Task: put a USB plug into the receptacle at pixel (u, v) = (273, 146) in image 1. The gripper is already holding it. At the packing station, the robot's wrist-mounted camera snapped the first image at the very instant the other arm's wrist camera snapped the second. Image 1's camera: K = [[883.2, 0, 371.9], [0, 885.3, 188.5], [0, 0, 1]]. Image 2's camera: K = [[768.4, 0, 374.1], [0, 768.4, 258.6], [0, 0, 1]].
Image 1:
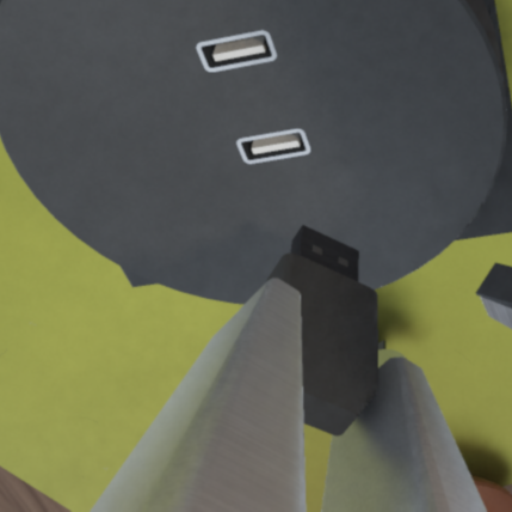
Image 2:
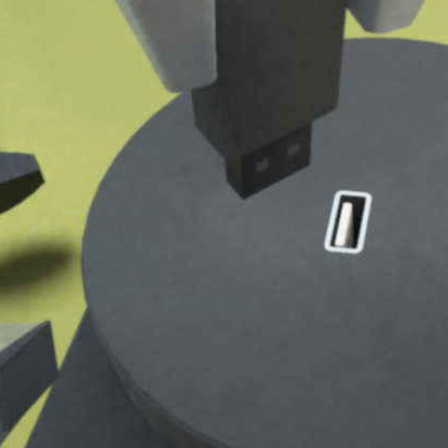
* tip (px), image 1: (325, 245)
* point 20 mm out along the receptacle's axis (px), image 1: (260, 214)
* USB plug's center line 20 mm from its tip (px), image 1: (320, 317)
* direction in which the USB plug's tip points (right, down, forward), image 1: [0.00, -0.55, 0.84]
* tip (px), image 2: (268, 173)
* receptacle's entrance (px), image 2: (348, 221)
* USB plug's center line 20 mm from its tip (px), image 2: (267, 70)
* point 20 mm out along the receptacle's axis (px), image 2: (344, 135)
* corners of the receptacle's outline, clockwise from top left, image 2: (340, 194), (367, 196), (357, 249), (328, 247)
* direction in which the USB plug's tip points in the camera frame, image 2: [-0.11, 0.55, 0.83]
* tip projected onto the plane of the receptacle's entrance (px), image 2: (282, 258)
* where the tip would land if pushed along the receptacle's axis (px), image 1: (333, 175)
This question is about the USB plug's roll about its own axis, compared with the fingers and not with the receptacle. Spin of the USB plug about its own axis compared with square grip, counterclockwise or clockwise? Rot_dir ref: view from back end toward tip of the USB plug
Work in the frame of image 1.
counterclockwise
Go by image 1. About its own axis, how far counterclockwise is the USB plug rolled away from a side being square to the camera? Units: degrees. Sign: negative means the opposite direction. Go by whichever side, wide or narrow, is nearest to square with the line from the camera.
-25.2
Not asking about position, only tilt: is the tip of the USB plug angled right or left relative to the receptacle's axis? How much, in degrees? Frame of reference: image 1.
0.7° left
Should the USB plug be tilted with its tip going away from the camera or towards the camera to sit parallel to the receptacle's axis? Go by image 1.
towards
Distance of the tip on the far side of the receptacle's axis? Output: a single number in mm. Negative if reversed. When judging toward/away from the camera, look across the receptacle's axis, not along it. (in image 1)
5.2
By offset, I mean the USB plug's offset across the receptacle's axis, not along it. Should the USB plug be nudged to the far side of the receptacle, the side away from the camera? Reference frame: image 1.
No
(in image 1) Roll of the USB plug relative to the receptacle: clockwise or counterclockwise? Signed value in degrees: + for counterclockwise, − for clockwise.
-43.5
